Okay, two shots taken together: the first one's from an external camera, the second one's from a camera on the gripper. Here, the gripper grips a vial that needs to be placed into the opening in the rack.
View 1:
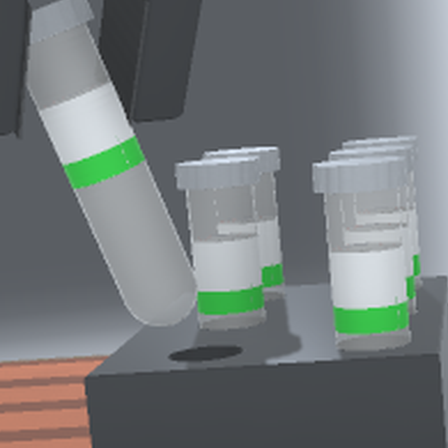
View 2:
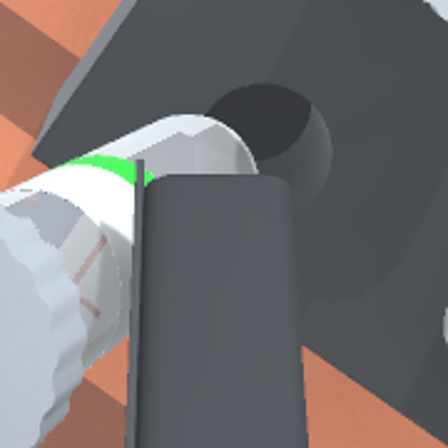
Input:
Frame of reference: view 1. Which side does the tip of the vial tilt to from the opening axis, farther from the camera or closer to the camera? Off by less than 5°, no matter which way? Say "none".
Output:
none

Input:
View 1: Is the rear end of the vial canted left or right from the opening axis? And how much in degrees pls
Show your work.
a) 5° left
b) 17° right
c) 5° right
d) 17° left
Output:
Tip at (174, 322)
50 mm back along its center line: (67, 78)
If it were straight, that would be at (147, 59)
The difference has a component of 80.8 px left
At about 5.48 px/mm, that's 80.8 / 5.48 = 14.7 mm
Its rear end leans asin(14.7 / 50) = 17° that way, so its tip points right
Answer: d

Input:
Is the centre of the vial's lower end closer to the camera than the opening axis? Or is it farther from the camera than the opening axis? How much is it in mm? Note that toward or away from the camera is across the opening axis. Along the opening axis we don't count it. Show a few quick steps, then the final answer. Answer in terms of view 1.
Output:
View 1: tip at (174, 322), opening at (205, 353)
View 2: tip at (207, 175), opening at (262, 152)
Let g be the gap along the axis, d the offset away from view 1's camera, and s the offset to the right in view 1
s ≈ -5.4 mm
In view 1 it looks 6.6 mm out along the axis: 0.98 g + 0.19 d = 6.6
In view 2 it looks 1.1 mm out along the axis: 0.23 g - 0.8 d + 0.55 s = 1.1
Solving: g = 7.3 mm, d = -3.0 mm
Answer: closer, 3.0 mm
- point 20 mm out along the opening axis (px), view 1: (195, 252)
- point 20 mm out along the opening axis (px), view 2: (272, 201)
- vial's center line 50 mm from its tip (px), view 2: (12, 298)
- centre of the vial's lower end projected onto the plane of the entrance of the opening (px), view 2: (206, 158)
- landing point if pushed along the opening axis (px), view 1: (178, 359)

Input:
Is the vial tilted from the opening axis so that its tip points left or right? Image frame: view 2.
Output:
right

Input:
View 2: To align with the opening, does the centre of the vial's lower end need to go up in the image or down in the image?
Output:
up
